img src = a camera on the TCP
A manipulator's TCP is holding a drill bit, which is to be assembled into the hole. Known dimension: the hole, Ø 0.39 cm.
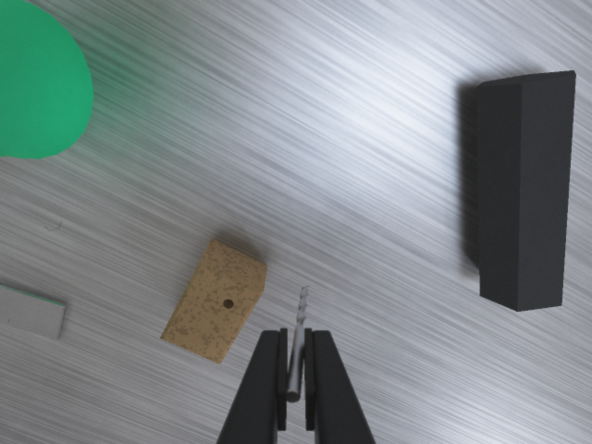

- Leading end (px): [305, 288]
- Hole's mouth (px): [228, 304]
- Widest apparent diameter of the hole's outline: 11 px
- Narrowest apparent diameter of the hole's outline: 9 px
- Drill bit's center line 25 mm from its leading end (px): [301, 322]
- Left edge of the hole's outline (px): [222, 303]
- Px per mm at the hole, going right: 2.9
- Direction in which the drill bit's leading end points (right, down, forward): [0.07, -0.21, 0.97]
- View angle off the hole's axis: 32°
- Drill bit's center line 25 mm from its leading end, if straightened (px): [308, 333]
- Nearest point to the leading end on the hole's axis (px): [224, 316]
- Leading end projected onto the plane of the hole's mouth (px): [305, 276]
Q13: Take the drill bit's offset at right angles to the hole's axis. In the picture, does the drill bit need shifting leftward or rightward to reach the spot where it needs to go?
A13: It needs shifting leftward.
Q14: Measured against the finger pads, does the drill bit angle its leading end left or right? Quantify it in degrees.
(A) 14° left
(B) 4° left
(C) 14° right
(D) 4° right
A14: D
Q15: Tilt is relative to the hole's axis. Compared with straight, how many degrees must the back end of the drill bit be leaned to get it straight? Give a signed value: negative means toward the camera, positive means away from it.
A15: +7°
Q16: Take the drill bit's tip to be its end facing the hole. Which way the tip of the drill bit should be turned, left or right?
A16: It should be turned to the left.
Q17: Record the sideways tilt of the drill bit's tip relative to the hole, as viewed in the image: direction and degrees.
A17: Right, 5°
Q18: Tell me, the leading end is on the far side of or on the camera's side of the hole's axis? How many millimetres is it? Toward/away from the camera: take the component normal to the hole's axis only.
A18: 14 mm to the camera's side
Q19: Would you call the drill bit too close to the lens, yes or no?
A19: Yes
